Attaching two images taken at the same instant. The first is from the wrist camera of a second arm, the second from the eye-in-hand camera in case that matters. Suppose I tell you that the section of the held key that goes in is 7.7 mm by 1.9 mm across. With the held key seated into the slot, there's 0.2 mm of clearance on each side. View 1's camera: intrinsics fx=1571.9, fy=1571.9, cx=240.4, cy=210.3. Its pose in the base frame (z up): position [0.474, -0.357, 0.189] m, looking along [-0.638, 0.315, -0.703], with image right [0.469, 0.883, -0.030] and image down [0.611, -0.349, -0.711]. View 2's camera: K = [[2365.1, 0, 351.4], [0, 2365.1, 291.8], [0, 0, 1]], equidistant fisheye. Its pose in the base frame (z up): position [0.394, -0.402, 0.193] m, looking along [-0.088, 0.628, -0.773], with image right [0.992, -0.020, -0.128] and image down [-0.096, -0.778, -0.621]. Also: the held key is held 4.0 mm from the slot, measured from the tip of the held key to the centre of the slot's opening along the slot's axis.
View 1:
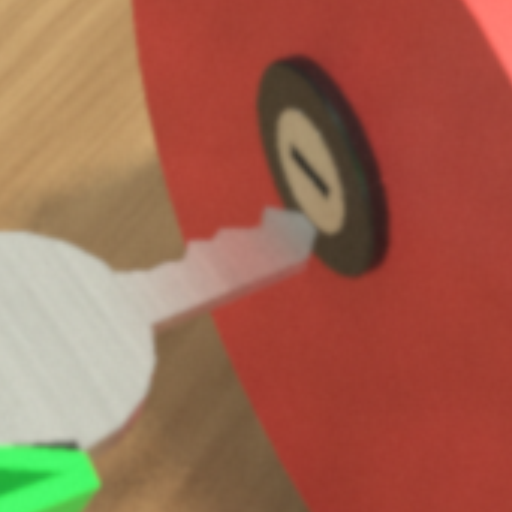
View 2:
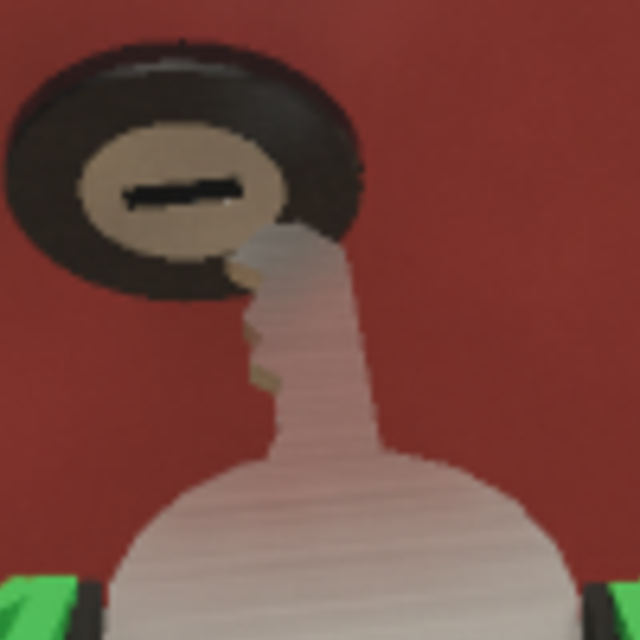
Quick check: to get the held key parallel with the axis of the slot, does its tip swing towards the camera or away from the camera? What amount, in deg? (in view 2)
towards, 8.8 deg

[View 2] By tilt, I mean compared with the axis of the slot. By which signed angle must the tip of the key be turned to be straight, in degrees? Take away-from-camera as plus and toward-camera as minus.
-8.8°

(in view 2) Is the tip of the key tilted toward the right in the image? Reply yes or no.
no

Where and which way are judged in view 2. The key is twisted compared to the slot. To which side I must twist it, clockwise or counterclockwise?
Counterclockwise

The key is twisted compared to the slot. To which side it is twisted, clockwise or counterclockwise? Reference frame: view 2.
Clockwise

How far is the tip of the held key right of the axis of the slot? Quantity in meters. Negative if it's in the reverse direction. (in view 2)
0.007

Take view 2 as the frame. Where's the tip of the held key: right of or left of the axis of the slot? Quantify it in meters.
right, 0.007 m

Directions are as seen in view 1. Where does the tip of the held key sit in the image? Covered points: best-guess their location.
(307, 228)

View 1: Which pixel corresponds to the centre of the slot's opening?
(309, 171)

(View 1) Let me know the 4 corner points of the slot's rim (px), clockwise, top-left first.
(291, 141), (329, 187), (329, 202), (291, 156)

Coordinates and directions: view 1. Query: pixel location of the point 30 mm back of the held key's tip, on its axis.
(49, 334)

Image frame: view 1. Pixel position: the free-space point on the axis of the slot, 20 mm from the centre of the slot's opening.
(137, 239)

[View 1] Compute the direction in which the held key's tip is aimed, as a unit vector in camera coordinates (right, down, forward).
[0.82, -0.32, 0.48]

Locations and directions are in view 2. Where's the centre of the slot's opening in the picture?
(182, 192)

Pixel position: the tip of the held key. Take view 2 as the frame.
(281, 234)

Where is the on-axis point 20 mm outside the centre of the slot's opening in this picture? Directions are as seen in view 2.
(174, 435)

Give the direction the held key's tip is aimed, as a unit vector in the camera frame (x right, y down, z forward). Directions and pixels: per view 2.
[-0.12, -0.67, 0.73]

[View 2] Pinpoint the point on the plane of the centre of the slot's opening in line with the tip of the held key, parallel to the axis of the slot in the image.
(281, 188)

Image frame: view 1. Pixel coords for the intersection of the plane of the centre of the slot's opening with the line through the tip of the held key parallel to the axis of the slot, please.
(342, 214)

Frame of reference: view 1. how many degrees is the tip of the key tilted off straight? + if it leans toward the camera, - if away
-10.3°

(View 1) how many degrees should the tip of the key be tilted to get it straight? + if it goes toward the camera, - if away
+10.3°
